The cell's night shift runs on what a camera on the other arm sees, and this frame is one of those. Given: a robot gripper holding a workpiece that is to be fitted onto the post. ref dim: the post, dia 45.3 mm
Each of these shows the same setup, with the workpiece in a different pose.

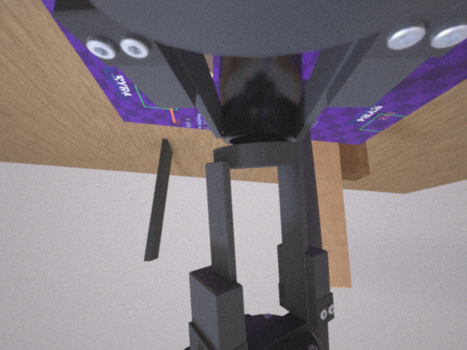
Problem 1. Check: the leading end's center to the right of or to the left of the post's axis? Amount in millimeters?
2 mm left

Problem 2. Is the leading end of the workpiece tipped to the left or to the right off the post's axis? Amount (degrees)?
5° left
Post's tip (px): (258, 142)
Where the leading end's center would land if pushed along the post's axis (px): (255, 139)

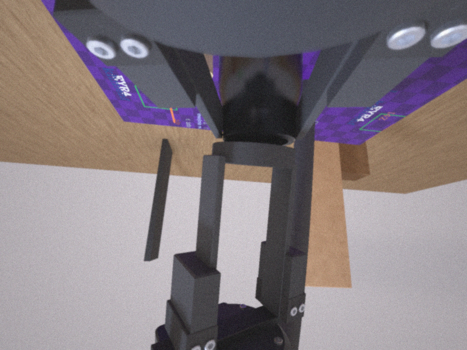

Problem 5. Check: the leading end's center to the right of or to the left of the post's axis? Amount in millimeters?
3 mm left

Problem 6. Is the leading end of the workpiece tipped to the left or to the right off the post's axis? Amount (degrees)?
4° right
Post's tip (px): (258, 142)
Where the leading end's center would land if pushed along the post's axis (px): (253, 141)

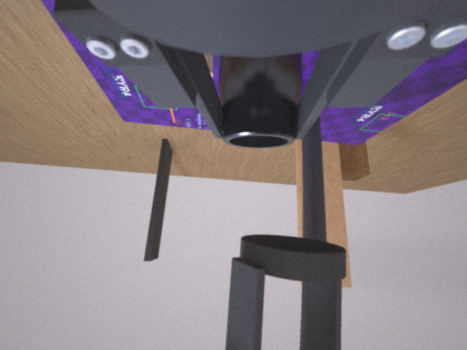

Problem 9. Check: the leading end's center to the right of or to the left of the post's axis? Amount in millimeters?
19 mm right

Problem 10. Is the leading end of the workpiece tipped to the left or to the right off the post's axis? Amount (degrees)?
2° right
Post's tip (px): (258, 142)
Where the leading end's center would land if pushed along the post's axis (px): (292, 134)

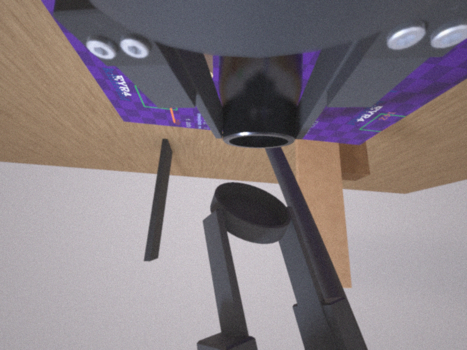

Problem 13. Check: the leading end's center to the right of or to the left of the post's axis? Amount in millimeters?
2 mm left

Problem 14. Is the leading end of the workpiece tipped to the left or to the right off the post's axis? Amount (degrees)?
19° right
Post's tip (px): (258, 142)
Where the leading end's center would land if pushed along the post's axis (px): (254, 143)

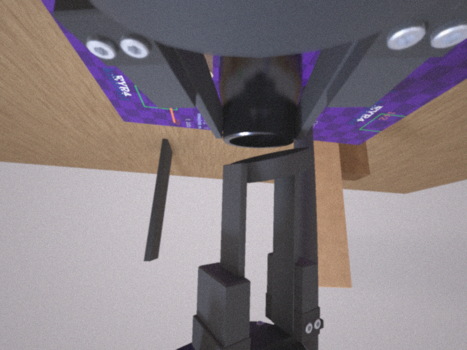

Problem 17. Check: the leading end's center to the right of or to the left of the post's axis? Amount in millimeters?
6 mm right

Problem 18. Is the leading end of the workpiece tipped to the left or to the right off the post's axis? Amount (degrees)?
13° left
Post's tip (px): (258, 142)
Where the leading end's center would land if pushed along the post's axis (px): (268, 143)

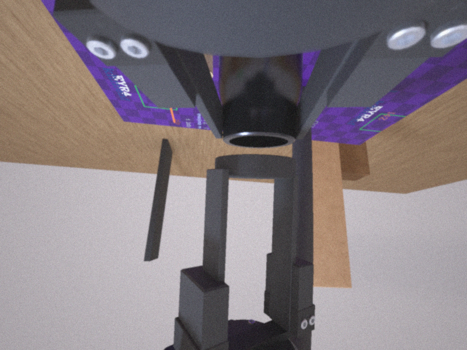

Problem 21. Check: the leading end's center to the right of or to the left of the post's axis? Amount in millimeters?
2 mm left

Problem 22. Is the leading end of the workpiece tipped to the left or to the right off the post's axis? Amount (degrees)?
0°
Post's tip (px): (258, 142)
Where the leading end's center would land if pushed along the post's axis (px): (255, 143)

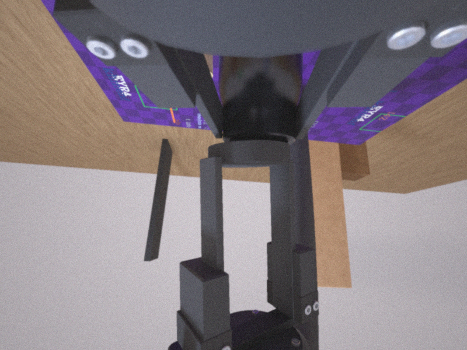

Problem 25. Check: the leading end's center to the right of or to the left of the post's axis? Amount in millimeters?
6 mm left

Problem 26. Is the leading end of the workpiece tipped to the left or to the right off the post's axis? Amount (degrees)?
3° left
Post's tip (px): (258, 142)
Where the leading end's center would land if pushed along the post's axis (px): (248, 142)

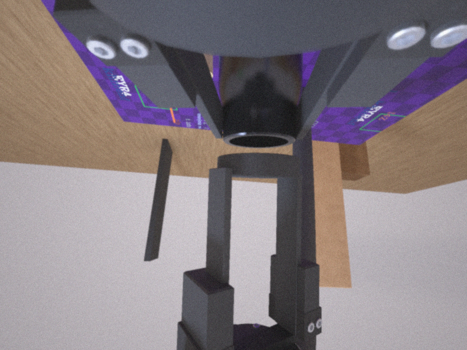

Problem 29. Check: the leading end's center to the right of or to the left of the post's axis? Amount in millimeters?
0 mm

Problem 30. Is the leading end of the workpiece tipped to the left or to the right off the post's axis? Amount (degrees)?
0°
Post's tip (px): (258, 142)
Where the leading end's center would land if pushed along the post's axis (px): (258, 142)
